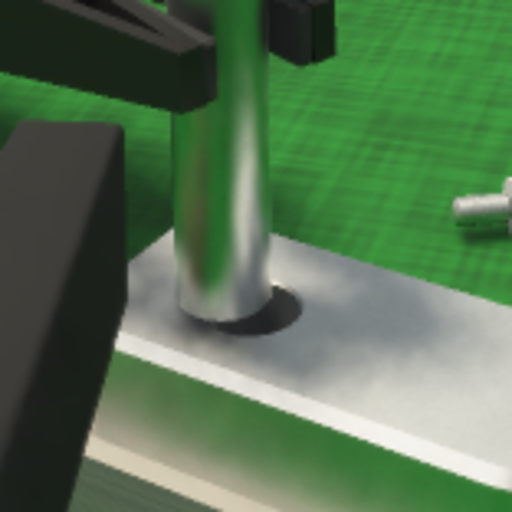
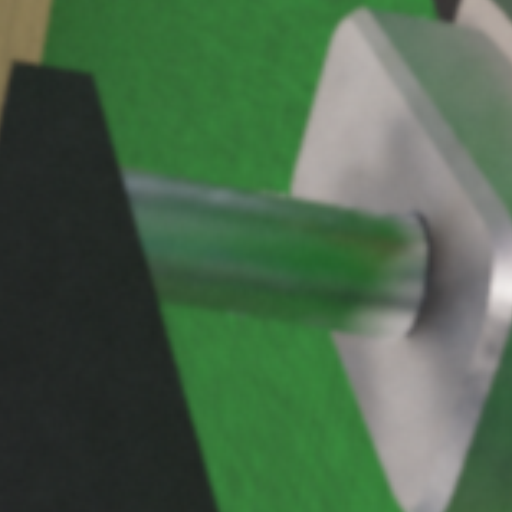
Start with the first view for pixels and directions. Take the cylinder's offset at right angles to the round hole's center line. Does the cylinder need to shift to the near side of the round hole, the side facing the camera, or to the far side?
near
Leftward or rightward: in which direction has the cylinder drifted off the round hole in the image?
Leftward
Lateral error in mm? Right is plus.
-3.9 mm
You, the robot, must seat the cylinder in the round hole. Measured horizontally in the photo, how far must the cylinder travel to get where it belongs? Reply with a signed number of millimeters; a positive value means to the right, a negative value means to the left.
+3.9 mm
